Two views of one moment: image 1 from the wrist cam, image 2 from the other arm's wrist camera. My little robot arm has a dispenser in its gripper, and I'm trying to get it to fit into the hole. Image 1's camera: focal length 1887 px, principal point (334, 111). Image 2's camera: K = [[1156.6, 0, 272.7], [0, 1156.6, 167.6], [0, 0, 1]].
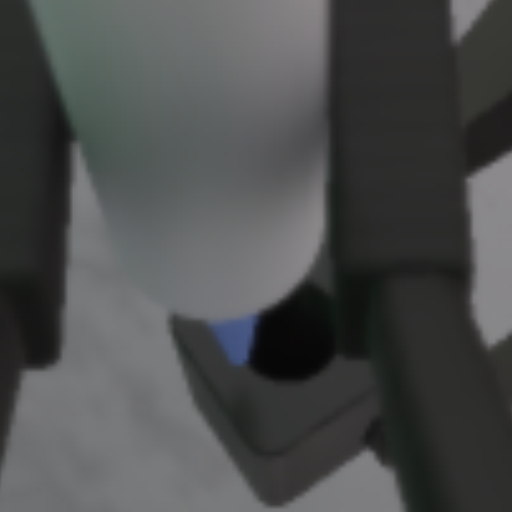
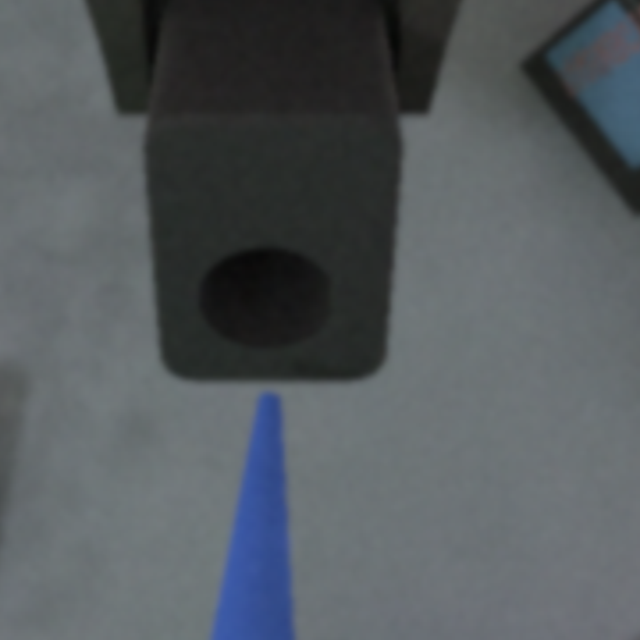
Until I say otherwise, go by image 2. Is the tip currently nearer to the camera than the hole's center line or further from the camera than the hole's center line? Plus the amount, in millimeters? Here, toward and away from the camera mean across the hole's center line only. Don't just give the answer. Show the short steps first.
Tip at (269, 400), hole at (266, 299)
Gap along the axis ≈ 5.6 mm
Pushed straight in, it lands at (269, 353)
Its miss has a component of 54.2 px further from the camera
Scale that way ≈ 8.11 px/mm
Offset = 54.2 / 8.11 = 6.7 mm
Final answer: 6.7 mm further
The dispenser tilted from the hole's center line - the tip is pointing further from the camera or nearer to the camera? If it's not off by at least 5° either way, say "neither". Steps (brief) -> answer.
If it were straight, the dispenser would be seen about 47° from end-on
It's seen about 46° from end-on
Its back end leans 47 - 46 = 1° nearer to the camera, so its tip points further from the camera
Final answer: neither
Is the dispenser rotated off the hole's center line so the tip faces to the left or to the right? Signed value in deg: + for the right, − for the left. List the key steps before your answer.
Tip at (269, 400)
20 mm back along its center line: (256, 599)
If it were straight, that would be at (269, 604)
The difference has a component of 13.1 px to the left
At about 13.63 px/mm, that's 13.1 / 13.63 = 1.0 mm
Its back end leans asin(1.0 / 20) = 3° that way, so its tip points to the right
Final answer: +3
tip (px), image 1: (238, 356)
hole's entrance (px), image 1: (288, 329)
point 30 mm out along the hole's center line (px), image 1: (286, 267)
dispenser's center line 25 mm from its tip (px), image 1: (228, 293)
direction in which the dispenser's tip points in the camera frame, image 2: [0.05, -0.57, 0.82]
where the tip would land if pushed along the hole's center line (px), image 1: (240, 365)
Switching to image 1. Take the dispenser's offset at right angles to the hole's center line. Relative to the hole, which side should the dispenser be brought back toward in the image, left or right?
Right
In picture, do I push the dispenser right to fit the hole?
Yes
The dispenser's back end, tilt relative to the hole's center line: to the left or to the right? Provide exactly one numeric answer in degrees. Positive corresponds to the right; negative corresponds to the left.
0
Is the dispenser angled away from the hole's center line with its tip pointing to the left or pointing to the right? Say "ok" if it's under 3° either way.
ok
